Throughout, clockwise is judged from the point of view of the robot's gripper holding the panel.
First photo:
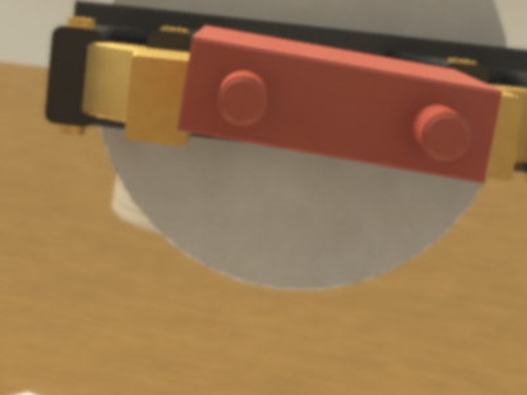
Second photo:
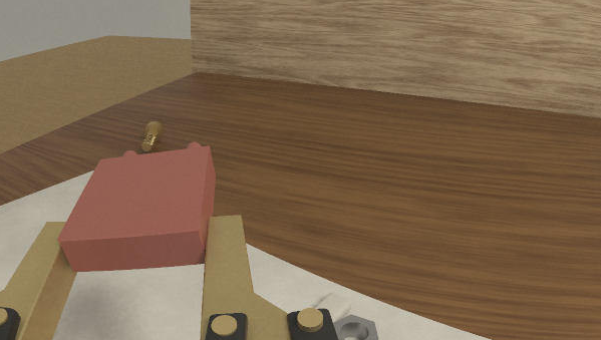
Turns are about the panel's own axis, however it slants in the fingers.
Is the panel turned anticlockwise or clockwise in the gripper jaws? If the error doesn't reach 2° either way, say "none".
Anticlockwise
